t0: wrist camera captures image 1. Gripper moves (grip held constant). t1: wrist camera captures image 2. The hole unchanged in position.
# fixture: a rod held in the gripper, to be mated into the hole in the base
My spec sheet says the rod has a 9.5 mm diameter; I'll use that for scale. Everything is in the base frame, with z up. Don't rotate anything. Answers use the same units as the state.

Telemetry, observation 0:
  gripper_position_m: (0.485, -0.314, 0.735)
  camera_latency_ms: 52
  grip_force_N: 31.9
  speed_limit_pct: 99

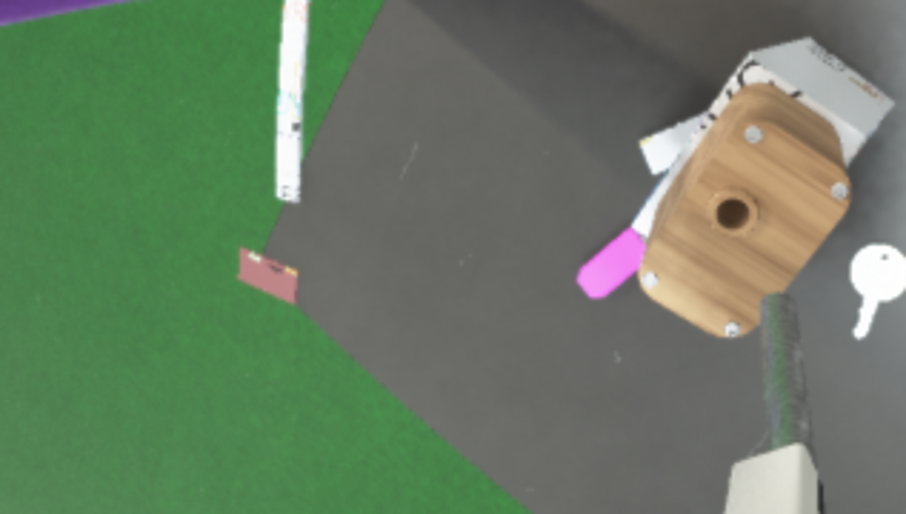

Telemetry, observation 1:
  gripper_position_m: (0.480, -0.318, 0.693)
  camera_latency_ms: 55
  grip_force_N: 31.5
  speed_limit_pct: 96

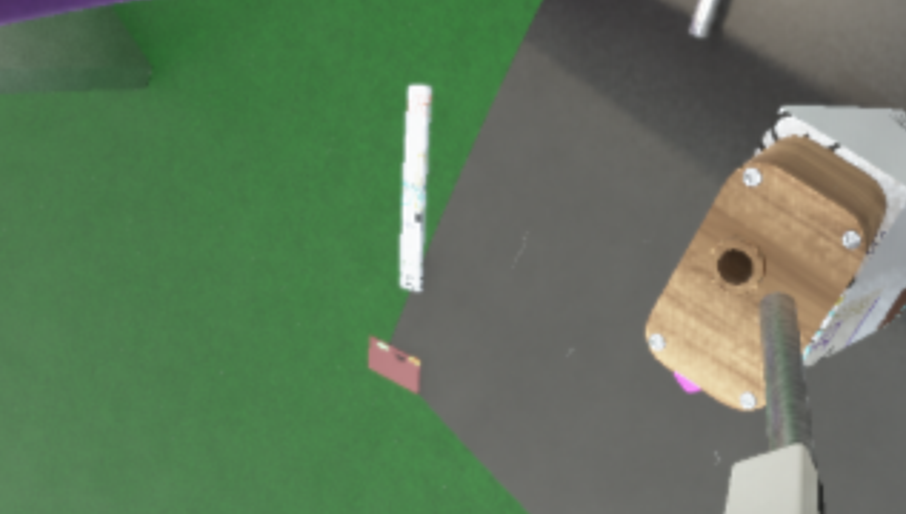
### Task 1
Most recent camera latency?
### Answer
55 ms
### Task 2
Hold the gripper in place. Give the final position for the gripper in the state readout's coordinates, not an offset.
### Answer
(0.480, -0.318, 0.693)
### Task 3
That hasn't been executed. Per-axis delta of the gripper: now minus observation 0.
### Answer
(-0.005, -0.004, -0.042)
